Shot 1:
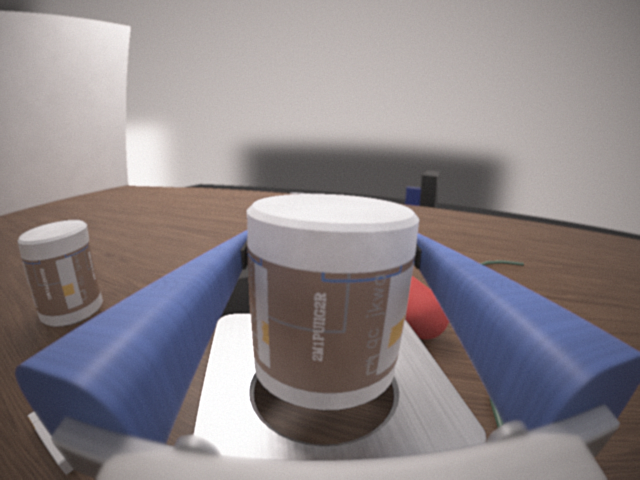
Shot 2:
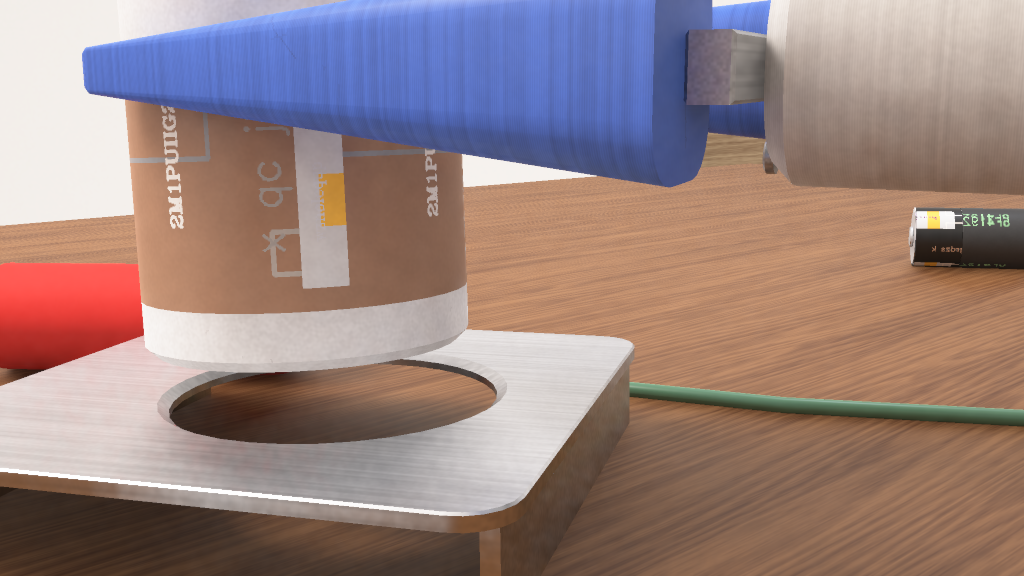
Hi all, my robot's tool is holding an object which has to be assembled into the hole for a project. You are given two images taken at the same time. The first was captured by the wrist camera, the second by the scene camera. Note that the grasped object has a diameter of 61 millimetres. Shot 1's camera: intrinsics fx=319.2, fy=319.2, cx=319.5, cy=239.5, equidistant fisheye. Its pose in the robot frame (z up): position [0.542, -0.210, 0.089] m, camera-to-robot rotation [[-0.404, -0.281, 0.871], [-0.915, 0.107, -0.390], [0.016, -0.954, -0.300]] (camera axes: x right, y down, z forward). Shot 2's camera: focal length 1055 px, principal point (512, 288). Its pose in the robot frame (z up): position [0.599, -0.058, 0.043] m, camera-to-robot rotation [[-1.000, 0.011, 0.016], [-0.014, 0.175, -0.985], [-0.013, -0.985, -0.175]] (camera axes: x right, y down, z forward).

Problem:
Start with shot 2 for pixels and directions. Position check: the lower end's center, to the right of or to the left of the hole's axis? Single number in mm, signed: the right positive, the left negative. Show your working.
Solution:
Lower end at (311, 340), hole at (336, 389)
Gap along the axis ≈ 9.3 mm
Pushed straight in, it lands at (313, 386)
Its miss has a component of 22.7 px to the left
Scale that way ≈ 5.22 px/mm
Offset = 22.7 / 5.22 = 4.3 mm
So: -4.3
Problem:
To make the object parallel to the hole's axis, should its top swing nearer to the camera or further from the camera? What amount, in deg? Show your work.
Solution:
If it were straight, the object would be seen about 77° from end-on
It's seen about 80° from end-on
Its top leans 80 - 77 = 3° further from the camera, so its lower end points nearer to the camera
So: 3 degrees nearer
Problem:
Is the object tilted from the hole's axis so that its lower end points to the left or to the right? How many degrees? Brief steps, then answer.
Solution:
Lower end at (311, 340)
50 mm back along its center line: (295, 78)
If it were straight, that would be at (298, 77)
The difference has a component of 3.1 px to the left
At about 5.46 px/mm, that's 3.1 / 5.46 = 0.6 mm
Its top leans asin(0.6 / 50) = 1° that way, so its lower end points to the right
So: 1 degree right
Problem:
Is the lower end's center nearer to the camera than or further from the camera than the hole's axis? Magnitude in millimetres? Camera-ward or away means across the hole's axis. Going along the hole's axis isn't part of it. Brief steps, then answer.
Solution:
Shot 2: lower end at (311, 340), hole at (336, 389)
Shot 1: lower end at (324, 363), hole at (324, 386)
Let g be the gap along the axis, d the offset away from shot 2's camera, and s the offset to the right in shot 2
s ≈ -4.4 mm
In shot 2 it looks 9.7 mm out along the axis: 0.97 g + 0.26 d = 9.7
In shot 1 it looks -0.2 mm across the axis (right is positive): 0.8 d + 0.6 s = -0.2
Solving: g = 9.2 mm, d = 3.0 mm
So: 3.0 mm further
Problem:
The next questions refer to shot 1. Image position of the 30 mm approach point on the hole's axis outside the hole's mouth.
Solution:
(326, 331)
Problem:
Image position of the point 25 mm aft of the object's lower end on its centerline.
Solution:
(327, 314)
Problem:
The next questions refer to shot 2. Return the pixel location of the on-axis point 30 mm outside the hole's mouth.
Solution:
(329, 235)
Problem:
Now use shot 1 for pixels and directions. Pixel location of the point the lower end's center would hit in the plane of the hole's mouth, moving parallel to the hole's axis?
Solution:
(323, 378)
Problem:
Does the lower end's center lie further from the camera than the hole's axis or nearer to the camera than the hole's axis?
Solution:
further
